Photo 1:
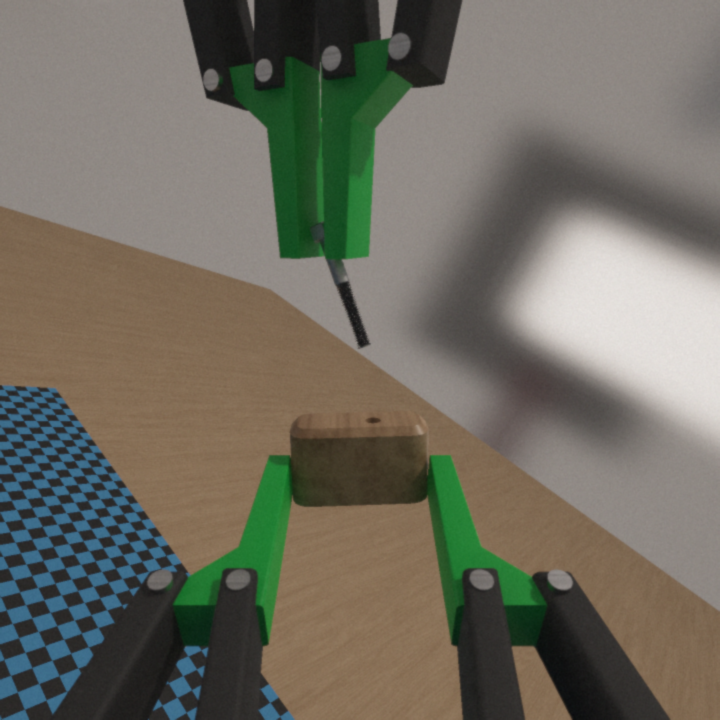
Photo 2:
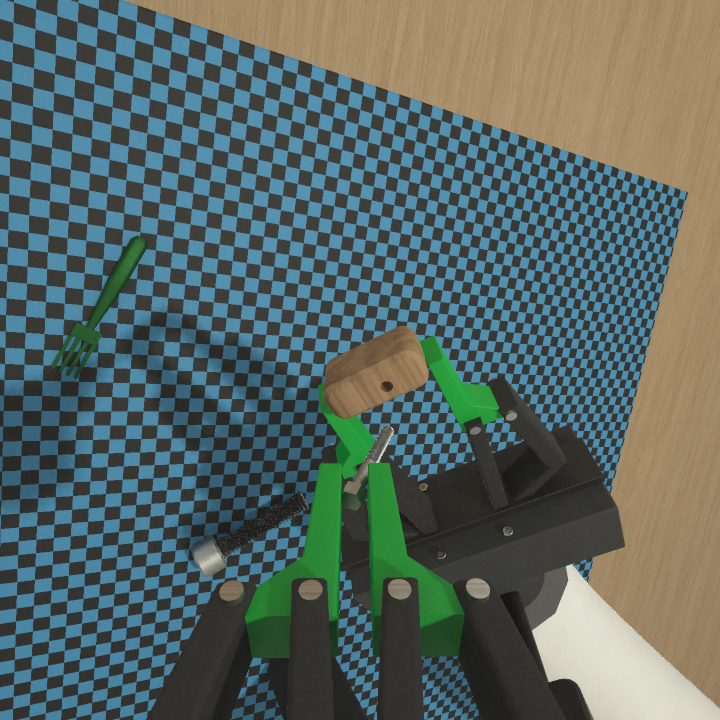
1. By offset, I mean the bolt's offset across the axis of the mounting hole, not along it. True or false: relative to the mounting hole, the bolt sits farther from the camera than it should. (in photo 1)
False
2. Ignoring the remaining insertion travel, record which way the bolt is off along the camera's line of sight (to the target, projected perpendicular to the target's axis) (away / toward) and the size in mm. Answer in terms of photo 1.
Toward, 2.5 mm
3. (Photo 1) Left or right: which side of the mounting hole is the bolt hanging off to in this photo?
left
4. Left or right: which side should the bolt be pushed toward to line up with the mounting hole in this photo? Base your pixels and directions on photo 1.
right
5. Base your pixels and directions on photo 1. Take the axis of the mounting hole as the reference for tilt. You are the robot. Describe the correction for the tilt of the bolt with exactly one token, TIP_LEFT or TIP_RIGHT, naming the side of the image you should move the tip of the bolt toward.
TIP_LEFT
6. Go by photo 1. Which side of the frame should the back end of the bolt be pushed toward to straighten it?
Right
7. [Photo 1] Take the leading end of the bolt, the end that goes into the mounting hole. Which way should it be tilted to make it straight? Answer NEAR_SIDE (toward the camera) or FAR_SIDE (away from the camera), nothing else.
FAR_SIDE
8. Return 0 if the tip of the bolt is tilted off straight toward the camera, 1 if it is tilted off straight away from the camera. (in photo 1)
0
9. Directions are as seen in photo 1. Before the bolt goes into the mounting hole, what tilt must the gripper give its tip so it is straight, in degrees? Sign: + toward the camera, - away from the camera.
-10°
